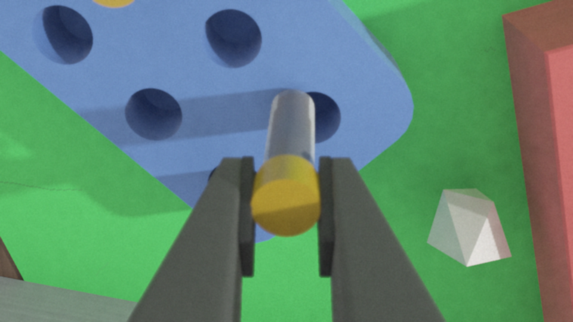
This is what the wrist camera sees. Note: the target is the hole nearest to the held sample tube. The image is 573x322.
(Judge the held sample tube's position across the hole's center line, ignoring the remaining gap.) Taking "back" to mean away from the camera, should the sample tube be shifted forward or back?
back
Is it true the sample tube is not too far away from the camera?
Yes
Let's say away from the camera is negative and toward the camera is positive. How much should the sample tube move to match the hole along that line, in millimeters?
-3.2 mm
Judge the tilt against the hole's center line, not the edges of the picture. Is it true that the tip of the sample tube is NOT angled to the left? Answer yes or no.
yes
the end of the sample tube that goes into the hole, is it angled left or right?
right
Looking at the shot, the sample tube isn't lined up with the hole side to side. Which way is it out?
Left
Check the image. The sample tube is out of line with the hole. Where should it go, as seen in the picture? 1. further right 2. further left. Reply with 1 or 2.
1
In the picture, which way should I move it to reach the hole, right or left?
right
